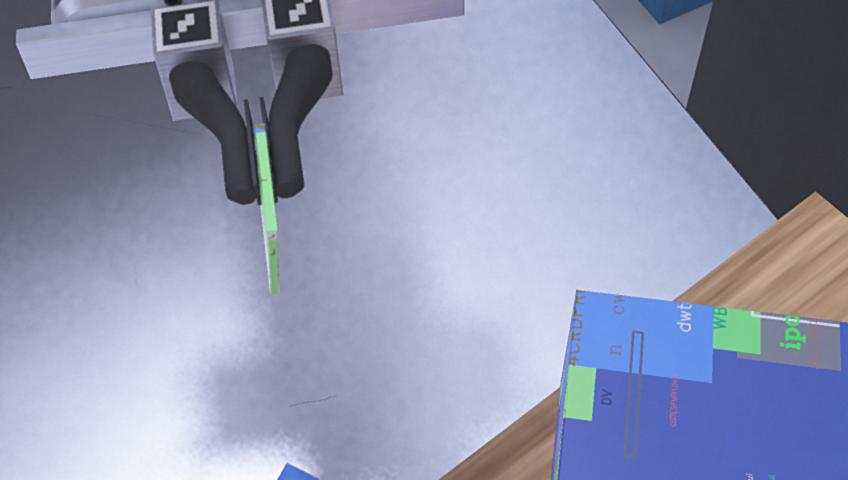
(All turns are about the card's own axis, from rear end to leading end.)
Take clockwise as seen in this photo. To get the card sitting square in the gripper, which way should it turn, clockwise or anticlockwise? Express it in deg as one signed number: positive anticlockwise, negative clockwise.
6
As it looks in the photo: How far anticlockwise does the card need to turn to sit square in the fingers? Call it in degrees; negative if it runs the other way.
6
